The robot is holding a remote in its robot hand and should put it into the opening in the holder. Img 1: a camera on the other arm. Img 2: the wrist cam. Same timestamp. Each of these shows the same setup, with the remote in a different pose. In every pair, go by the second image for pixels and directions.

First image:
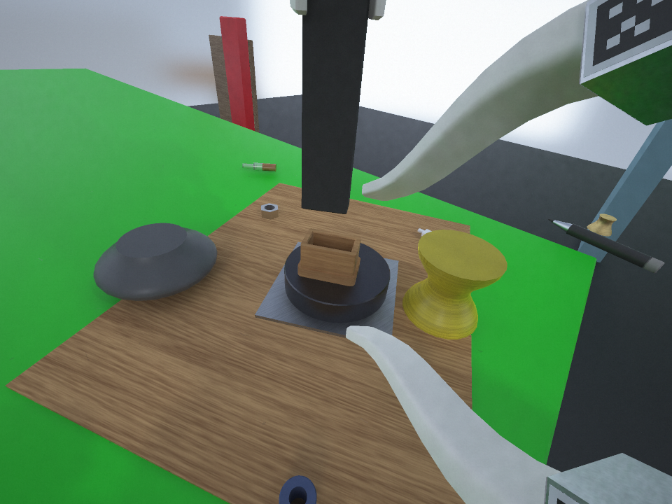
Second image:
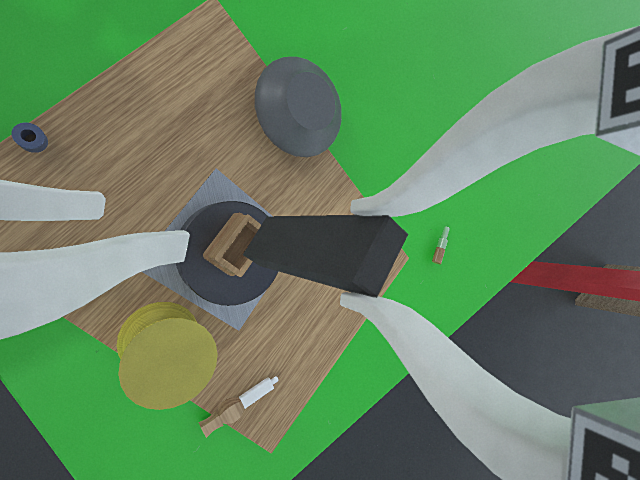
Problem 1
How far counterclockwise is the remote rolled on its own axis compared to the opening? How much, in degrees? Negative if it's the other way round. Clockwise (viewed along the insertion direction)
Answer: 4
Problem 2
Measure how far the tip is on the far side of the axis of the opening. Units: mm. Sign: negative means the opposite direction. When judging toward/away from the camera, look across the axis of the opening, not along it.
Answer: 3.1
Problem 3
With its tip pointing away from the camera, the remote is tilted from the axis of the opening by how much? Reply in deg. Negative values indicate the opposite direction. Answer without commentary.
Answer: -1
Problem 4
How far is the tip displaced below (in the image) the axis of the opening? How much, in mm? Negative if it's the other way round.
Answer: -5.4
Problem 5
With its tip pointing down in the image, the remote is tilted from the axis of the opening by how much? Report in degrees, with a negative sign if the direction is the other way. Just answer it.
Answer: 0
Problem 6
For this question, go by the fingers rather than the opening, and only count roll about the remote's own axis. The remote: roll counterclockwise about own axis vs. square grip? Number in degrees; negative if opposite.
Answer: -26
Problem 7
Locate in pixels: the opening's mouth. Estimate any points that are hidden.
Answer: (244, 245)

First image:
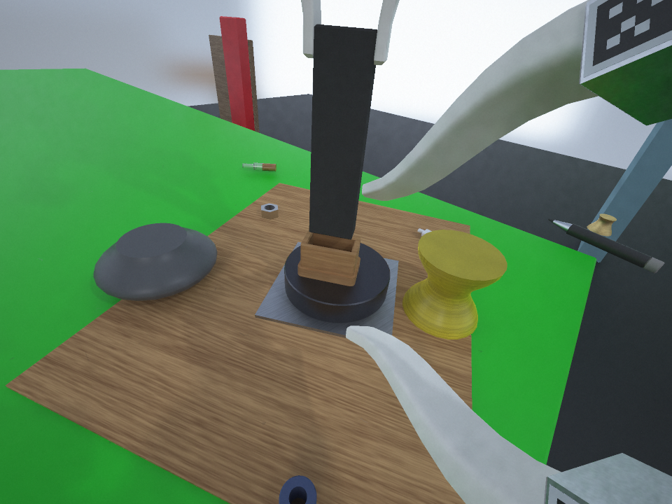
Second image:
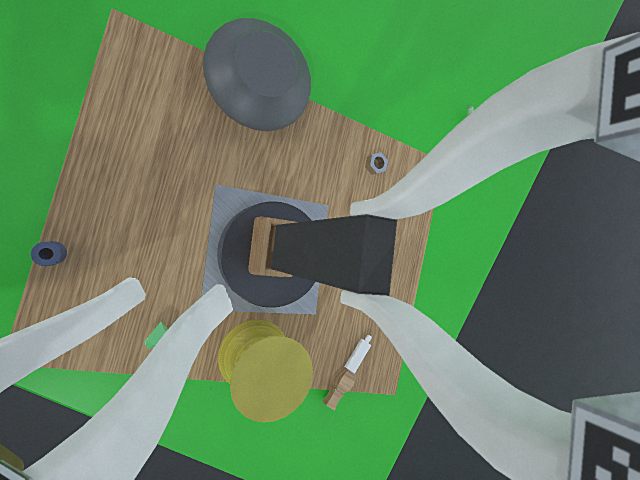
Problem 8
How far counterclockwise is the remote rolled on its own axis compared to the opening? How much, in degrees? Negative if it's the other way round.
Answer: 0
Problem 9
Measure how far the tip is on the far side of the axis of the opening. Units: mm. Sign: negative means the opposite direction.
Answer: 0.0
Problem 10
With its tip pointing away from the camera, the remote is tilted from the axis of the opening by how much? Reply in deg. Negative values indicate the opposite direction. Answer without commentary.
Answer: 0
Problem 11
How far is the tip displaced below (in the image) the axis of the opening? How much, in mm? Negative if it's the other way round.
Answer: 0.0
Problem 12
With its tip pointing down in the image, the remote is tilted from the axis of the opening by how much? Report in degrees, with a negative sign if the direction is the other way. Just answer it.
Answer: 0
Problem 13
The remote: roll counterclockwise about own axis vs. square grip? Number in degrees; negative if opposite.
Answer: 0
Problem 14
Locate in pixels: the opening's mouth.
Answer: (279, 247)

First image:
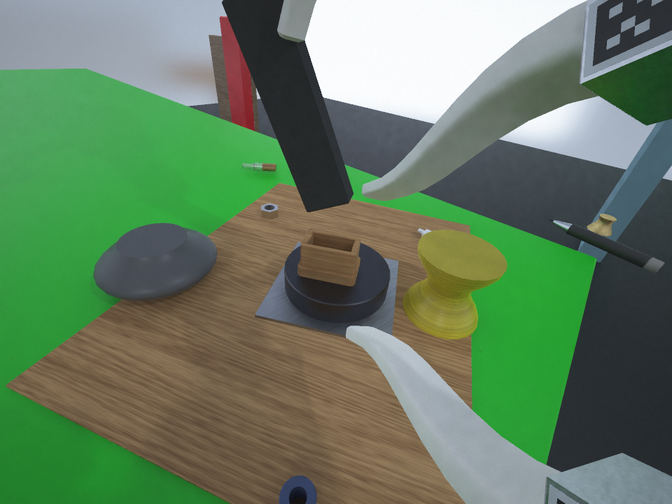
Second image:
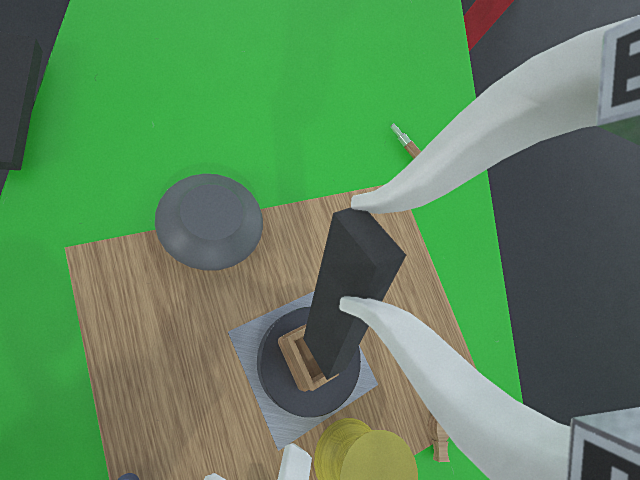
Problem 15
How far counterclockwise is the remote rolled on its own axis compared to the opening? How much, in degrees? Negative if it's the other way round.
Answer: -2
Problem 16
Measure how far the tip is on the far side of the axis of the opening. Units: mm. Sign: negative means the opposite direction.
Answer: -2.8
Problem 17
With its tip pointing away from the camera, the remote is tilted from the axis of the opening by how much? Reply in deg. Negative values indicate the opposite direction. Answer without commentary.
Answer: 9
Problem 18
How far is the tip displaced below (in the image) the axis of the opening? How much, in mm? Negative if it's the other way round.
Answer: -1.2
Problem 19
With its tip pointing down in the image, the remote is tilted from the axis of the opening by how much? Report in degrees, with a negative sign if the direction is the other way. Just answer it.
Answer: 22
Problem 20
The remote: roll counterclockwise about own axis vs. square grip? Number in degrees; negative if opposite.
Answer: 32
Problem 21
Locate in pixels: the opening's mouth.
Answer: (313, 356)

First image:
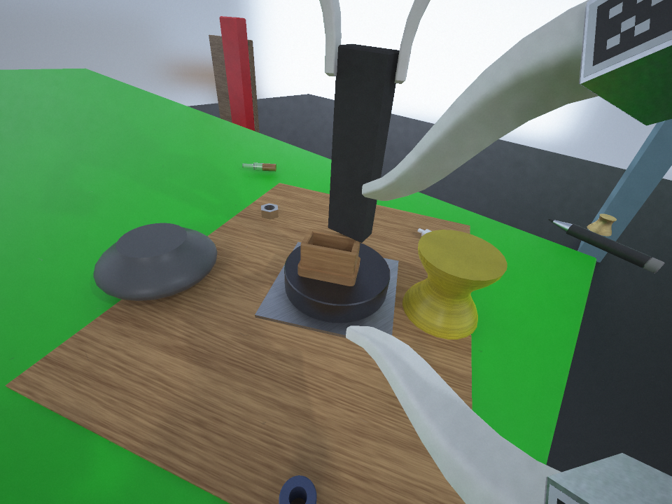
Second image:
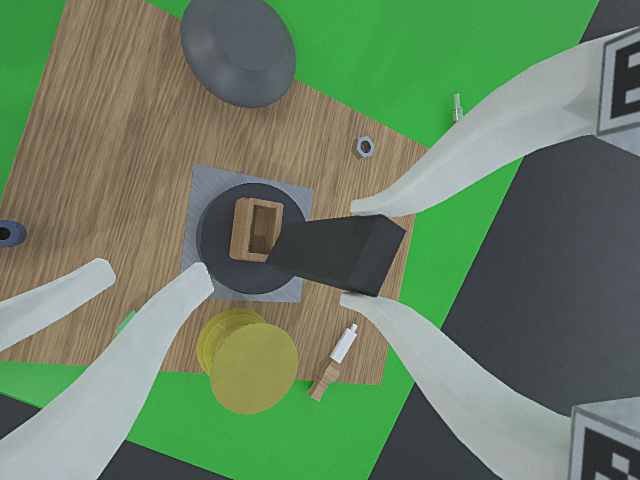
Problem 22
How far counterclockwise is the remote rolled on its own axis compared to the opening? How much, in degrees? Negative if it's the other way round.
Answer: -22
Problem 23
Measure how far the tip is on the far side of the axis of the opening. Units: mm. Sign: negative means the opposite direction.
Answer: 15.3
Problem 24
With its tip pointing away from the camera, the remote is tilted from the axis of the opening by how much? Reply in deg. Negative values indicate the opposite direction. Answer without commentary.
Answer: 3
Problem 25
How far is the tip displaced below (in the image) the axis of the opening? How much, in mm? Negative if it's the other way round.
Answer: 12.5
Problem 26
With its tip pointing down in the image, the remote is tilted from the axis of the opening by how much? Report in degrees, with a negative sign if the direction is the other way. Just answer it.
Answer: 0
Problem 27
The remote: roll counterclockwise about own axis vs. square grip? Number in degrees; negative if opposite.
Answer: -22
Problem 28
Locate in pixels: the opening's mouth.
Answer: (263, 230)

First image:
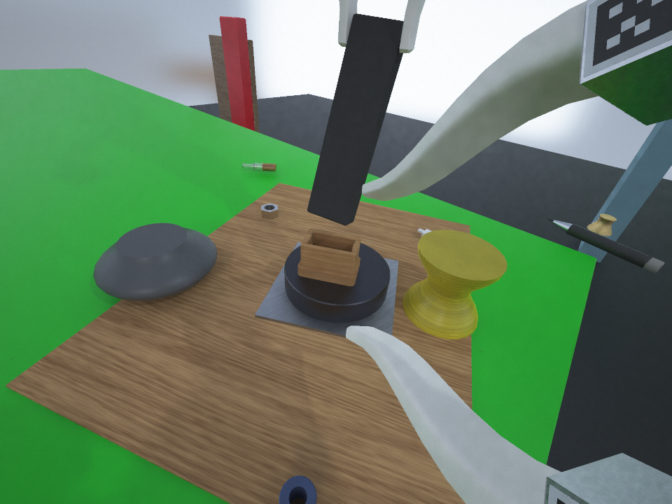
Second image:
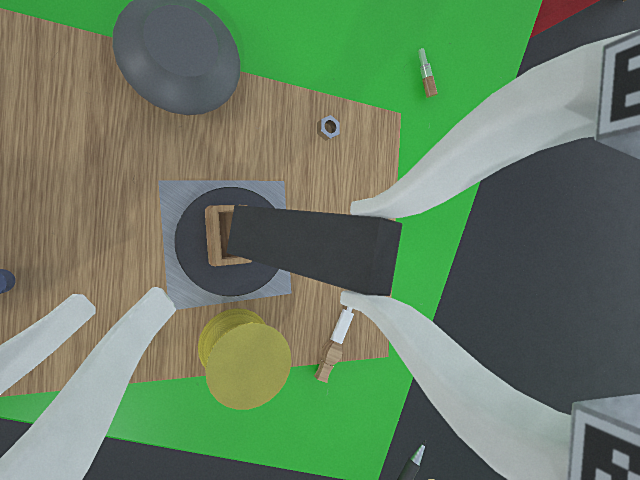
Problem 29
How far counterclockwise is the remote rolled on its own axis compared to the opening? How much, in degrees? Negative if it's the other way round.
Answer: -12
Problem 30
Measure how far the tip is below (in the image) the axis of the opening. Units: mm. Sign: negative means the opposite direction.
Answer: -2.8
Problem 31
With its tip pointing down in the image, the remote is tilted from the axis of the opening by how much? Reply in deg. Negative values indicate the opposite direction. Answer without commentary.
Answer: -6
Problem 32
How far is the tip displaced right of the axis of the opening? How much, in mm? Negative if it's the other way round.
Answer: 1.3
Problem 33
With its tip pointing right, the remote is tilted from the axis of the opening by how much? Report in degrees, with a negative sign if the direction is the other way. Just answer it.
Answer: -17
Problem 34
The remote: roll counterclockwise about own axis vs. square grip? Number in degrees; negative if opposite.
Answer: 0
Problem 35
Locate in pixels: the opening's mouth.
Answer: (232, 234)
